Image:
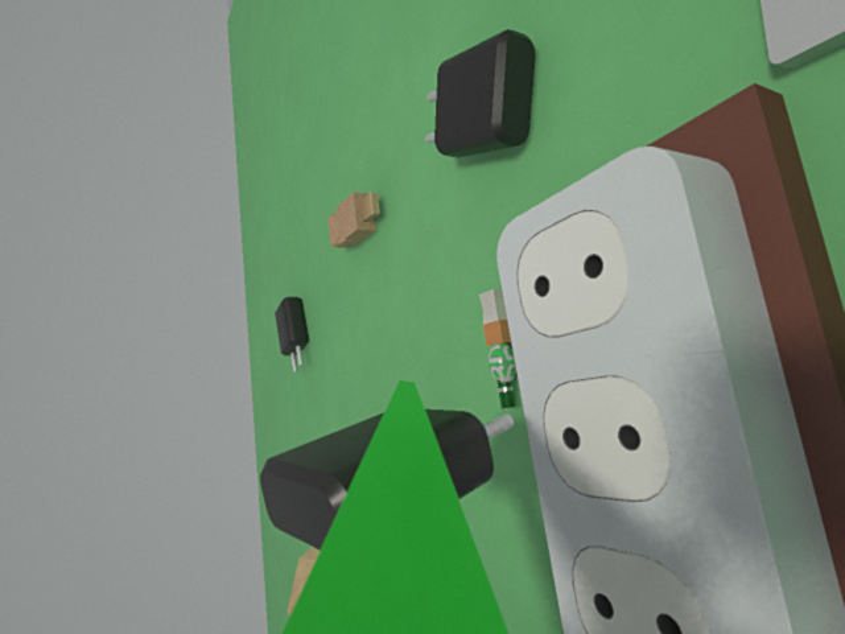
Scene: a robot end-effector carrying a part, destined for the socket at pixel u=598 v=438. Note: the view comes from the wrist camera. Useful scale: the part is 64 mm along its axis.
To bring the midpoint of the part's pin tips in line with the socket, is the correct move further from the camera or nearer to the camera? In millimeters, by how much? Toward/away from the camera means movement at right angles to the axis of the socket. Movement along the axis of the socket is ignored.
30 mm nearer

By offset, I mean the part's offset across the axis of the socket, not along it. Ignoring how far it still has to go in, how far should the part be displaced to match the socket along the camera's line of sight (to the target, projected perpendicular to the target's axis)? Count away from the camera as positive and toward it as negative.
-30 mm

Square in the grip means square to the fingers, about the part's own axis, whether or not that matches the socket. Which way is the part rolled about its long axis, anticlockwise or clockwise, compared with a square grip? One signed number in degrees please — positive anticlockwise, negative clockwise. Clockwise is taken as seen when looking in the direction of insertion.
+28.5

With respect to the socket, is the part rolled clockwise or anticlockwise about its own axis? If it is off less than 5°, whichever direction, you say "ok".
clockwise

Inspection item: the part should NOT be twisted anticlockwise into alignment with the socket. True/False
False

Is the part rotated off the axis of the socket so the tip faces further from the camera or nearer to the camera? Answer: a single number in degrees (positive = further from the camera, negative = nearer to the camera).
+7.5

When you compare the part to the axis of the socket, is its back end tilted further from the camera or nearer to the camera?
nearer

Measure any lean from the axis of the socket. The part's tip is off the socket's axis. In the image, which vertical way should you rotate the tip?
Down

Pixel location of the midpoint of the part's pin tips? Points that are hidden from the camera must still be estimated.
(484, 418)

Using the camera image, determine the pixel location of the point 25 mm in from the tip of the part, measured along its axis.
(424, 448)

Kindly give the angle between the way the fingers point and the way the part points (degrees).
47.2

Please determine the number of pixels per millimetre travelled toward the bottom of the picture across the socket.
4.0

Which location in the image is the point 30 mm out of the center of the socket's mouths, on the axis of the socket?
(512, 460)

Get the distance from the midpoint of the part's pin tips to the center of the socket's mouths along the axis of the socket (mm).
13

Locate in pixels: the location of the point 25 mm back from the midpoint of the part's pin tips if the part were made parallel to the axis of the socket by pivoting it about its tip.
(413, 432)

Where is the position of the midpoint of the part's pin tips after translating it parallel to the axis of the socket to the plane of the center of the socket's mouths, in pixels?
(515, 412)

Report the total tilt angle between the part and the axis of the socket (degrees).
13.4
